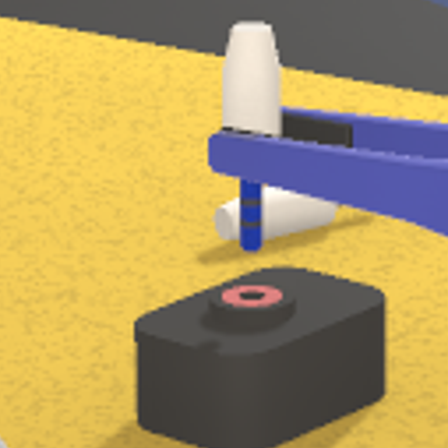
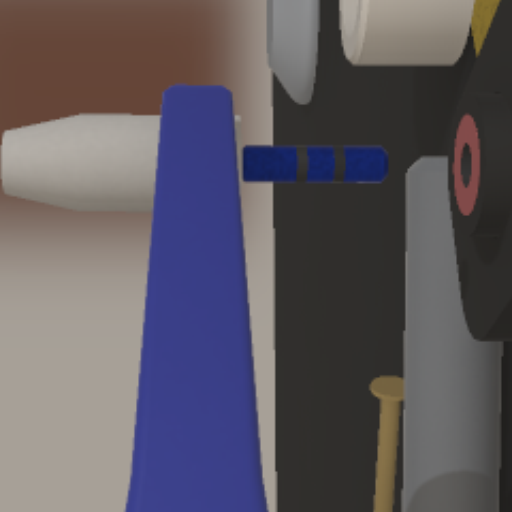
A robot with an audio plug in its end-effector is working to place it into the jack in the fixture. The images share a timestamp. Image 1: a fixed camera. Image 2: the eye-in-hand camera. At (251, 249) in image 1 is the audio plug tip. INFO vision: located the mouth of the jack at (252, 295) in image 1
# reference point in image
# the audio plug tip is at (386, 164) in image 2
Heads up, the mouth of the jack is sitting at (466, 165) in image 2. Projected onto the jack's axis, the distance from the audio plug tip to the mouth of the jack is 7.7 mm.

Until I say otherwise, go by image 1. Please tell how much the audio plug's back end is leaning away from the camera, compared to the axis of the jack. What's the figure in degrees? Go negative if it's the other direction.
0
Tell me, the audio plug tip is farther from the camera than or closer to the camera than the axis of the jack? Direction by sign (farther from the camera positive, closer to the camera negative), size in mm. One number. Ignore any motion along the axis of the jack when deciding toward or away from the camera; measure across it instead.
0
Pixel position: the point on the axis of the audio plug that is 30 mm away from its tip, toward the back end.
(251, 64)
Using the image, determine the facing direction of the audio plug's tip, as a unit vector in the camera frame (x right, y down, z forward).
[0.02, 0.92, 0.38]
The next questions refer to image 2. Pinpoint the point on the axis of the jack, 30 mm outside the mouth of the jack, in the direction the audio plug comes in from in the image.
(151, 164)
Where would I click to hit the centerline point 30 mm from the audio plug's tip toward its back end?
(69, 163)
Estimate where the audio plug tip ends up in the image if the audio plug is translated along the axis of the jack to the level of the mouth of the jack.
(466, 165)
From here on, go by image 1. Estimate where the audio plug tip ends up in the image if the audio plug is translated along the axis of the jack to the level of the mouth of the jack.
(251, 295)
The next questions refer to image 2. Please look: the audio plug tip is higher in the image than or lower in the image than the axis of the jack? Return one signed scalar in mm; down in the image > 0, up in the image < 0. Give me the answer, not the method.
0
